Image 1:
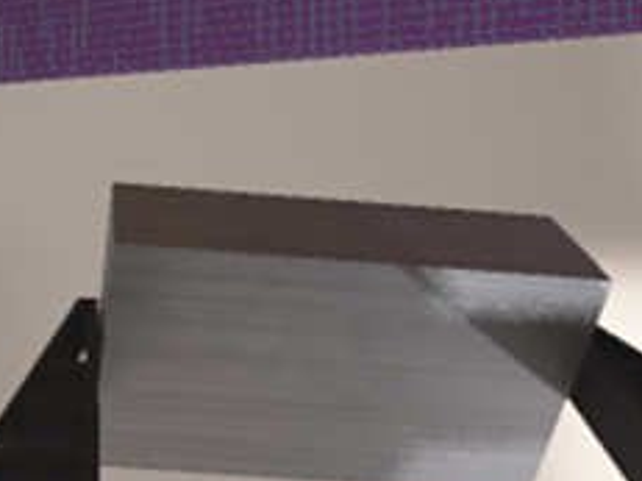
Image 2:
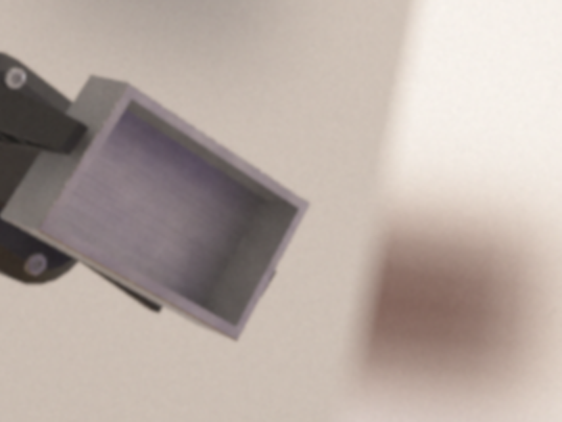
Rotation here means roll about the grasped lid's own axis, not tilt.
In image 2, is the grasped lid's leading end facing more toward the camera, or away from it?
toward

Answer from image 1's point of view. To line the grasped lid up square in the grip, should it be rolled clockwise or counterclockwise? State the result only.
counterclockwise

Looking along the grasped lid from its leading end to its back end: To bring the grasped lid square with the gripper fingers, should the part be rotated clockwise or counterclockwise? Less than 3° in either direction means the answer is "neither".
clockwise
